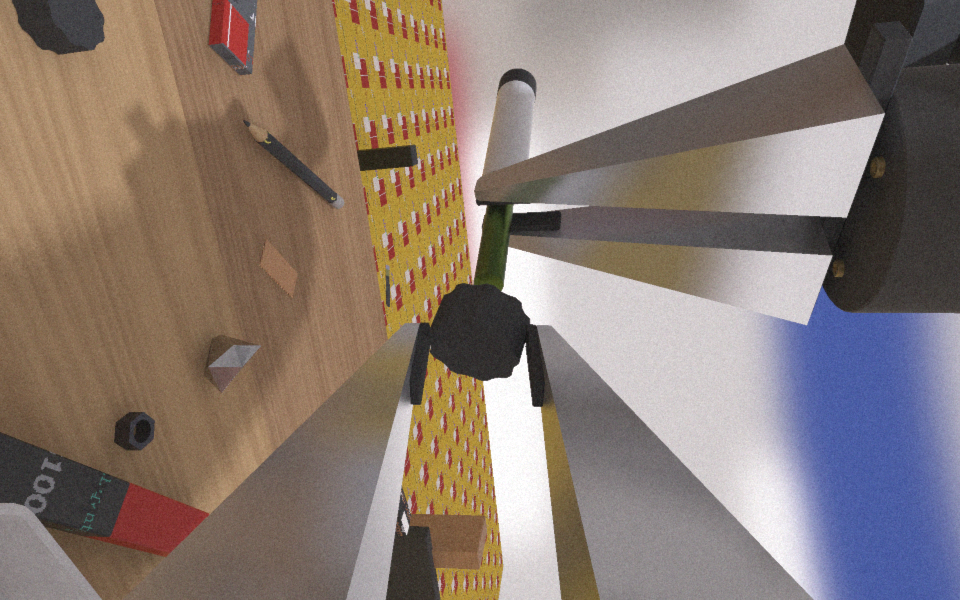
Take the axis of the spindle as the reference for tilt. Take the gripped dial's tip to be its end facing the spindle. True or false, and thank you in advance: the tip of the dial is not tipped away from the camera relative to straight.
True
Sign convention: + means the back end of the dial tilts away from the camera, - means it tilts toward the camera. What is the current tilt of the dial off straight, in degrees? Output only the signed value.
+2.5
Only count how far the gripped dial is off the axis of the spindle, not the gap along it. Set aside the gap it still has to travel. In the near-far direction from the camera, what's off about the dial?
It's too near the camera.
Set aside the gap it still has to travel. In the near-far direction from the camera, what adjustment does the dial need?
Move it farther from the camera.
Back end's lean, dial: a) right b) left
b
